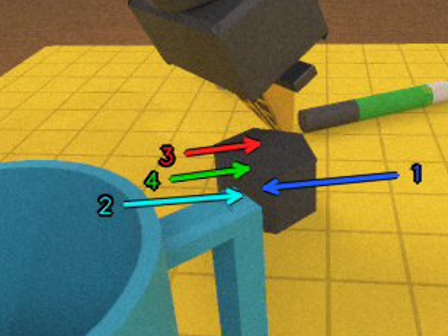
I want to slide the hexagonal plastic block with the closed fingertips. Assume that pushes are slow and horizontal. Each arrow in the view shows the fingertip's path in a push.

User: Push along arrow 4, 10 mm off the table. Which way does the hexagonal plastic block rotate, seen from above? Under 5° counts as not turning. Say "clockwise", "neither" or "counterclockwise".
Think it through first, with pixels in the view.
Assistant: The push goes from [172, 178] to [246, 168].
In the view, it goes mostly right.
The center of mass is at [264, 177]. Projected to the push's height, it's at [264, 188].
The push's line passes above the center of mass.
Pushing right, above the center of mass, turns it clockwise.
Answer: clockwise
